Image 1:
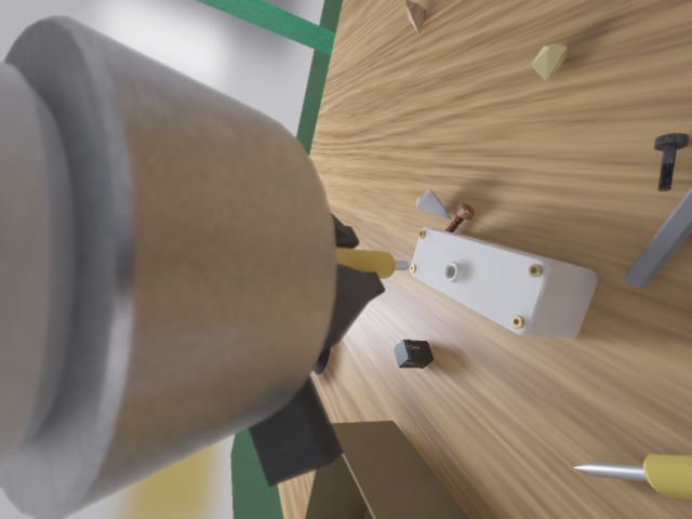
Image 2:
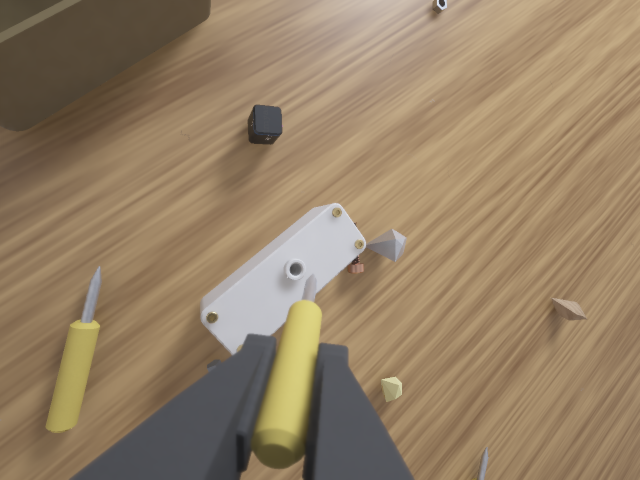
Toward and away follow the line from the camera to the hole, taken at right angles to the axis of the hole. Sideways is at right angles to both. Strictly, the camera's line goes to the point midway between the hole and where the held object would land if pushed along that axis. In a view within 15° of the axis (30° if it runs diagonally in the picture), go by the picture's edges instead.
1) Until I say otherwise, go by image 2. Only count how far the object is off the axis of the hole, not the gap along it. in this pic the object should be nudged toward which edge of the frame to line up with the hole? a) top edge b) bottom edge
b
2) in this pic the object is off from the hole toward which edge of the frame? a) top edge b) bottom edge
a
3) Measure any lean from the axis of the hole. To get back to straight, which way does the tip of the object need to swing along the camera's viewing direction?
Toward the camera
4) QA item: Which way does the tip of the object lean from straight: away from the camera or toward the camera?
The tip leans 17° away from the camera.
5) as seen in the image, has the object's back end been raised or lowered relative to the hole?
it's been lowered.
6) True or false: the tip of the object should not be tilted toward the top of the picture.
True
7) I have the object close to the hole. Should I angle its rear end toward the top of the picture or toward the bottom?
Top
